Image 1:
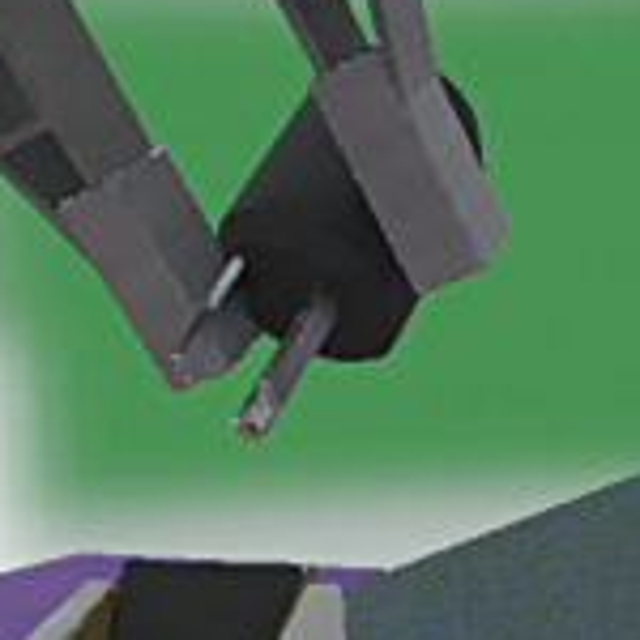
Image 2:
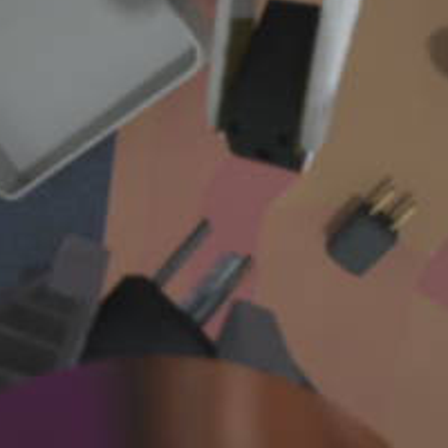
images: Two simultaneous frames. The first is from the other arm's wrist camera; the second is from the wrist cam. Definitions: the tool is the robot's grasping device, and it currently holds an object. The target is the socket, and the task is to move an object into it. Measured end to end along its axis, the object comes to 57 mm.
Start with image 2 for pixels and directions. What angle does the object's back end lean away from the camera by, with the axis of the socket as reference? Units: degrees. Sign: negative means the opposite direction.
6.6

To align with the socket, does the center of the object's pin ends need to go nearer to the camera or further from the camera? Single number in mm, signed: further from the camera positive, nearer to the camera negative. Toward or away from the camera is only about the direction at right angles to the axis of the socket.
1.0

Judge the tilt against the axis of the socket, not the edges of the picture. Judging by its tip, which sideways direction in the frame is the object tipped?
Right

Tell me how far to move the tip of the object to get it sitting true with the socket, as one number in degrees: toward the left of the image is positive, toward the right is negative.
19.7°

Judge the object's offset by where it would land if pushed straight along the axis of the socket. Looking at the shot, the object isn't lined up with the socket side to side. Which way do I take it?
Left

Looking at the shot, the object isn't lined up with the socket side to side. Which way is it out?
Right
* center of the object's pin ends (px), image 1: (235, 407)
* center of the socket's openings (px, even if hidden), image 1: (228, 602)
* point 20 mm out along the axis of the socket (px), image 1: (249, 459)
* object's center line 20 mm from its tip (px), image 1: (303, 296)
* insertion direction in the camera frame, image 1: [-0.01, 0.86, -0.51]
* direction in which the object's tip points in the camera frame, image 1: [-0.37, 0.80, -0.48]
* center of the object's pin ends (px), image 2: (232, 247)
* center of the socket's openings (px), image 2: (260, 144)
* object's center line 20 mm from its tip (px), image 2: (174, 315)
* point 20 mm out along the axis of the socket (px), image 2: (233, 214)
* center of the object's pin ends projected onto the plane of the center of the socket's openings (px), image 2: (271, 146)
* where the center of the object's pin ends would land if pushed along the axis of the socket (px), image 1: (205, 601)

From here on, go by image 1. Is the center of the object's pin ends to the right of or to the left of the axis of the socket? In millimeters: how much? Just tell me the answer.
2.7 mm left

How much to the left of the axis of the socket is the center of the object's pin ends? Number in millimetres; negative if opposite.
2.7
